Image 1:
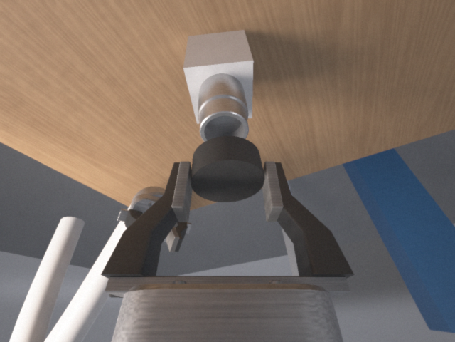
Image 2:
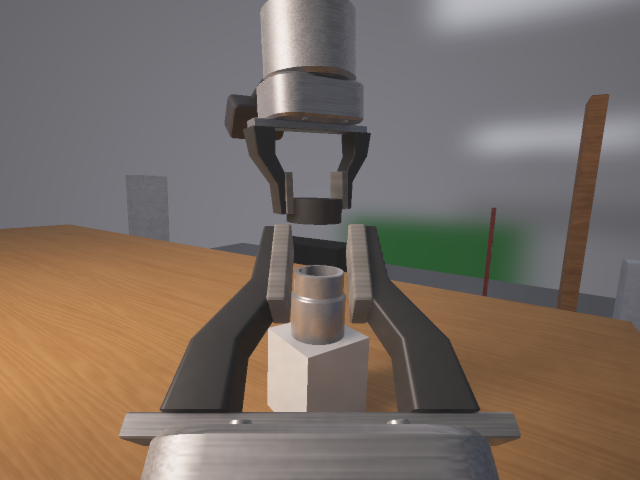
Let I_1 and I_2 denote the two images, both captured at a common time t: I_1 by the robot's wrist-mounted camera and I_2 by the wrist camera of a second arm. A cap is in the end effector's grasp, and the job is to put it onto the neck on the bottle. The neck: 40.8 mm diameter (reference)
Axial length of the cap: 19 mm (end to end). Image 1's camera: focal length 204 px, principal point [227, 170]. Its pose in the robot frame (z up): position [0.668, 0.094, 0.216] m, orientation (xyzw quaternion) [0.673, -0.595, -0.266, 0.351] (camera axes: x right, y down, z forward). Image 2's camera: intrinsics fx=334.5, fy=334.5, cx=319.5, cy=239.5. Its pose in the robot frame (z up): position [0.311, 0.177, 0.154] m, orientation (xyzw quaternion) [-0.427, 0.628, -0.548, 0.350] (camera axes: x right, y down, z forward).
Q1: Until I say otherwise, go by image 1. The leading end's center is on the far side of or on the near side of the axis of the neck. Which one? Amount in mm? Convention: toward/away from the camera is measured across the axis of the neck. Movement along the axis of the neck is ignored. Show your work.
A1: Image 1: leading end at [226, 160], neck at [224, 132]
Image 2: leading end at [313, 221], neck at [319, 270]
Let g be the gap along the axis, d the offset away from image 1's camera, and s the offset to the right in image 1
s ≈ -0.1 mm
In image 1 it looks 18.6 mm out along the axis: 0.66 g + 0.75 d = 18.6
In image 2 it looks 40.0 mm out along the axis: 0.97 g - 0.2 d + 0.14 s = 40.0
Solving: g = 39.2 mm, d = -9.7 mm
Final answer: near side, 9.7 mm

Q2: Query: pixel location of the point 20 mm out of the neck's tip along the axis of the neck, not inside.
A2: [225, 150]

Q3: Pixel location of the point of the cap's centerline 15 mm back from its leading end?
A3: [227, 178]

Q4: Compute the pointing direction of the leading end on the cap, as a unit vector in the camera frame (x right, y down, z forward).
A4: [-0.06, -0.79, 0.61]

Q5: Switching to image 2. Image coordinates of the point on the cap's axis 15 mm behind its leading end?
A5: [314, 203]

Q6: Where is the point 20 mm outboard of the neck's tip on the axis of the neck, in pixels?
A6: [320, 246]

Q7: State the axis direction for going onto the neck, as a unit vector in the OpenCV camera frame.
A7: [-0.03, 0.99, 0.15]

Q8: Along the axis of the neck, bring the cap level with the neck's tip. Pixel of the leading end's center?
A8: [312, 268]

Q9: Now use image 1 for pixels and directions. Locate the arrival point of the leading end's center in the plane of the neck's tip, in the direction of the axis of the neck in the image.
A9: [223, 123]

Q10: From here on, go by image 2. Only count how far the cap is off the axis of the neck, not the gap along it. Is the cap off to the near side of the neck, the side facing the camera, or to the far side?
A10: far

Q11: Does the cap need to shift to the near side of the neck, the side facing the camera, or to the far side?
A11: near

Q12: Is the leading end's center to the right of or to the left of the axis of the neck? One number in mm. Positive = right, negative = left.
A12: -5.6
